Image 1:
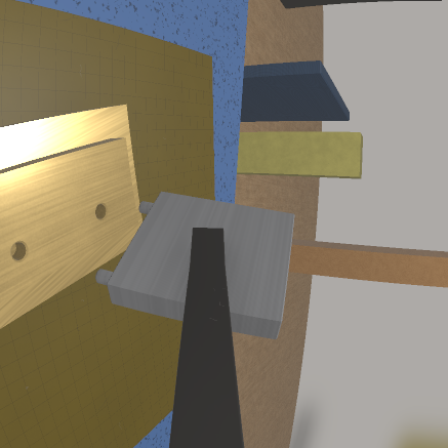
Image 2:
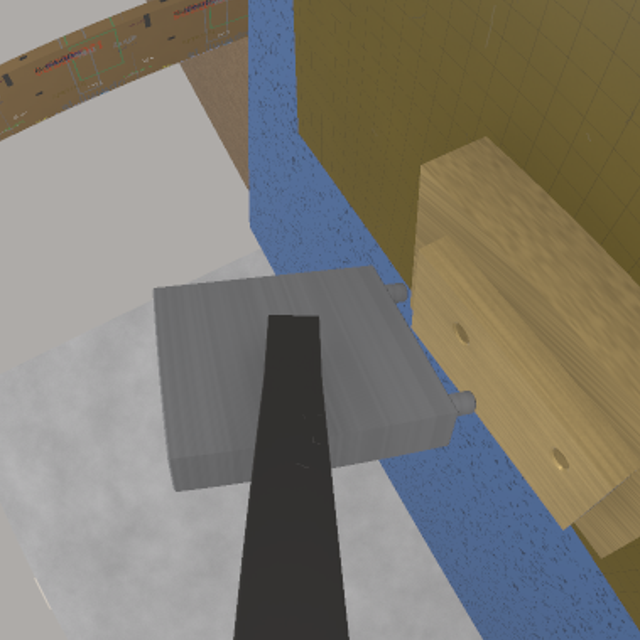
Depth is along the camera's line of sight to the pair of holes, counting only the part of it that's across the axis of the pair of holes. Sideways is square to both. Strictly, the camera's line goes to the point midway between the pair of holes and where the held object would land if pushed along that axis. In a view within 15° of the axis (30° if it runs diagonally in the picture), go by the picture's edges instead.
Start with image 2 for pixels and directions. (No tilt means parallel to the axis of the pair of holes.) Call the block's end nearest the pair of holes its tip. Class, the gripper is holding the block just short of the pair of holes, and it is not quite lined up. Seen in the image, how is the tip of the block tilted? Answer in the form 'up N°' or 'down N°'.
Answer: down 19°
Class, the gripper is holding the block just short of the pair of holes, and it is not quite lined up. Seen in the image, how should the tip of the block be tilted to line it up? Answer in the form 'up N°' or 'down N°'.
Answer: up 19°
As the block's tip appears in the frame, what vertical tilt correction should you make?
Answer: Tip tilted up
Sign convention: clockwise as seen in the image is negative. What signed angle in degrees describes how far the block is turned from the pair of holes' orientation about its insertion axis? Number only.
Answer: 16
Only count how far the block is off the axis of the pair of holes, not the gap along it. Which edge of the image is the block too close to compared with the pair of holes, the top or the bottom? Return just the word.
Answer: top
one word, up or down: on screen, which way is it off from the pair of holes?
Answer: up
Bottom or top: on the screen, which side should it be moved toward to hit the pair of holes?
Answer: bottom
